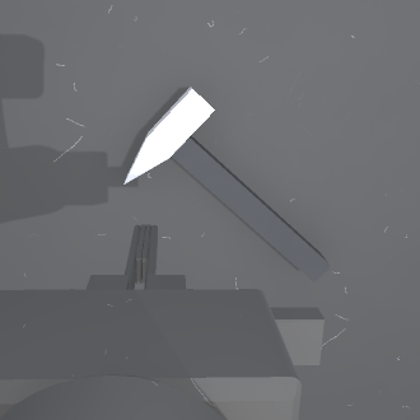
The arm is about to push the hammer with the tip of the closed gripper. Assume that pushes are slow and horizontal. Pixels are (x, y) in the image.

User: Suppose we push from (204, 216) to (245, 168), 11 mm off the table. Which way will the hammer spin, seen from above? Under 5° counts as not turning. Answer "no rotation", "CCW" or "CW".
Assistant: CCW
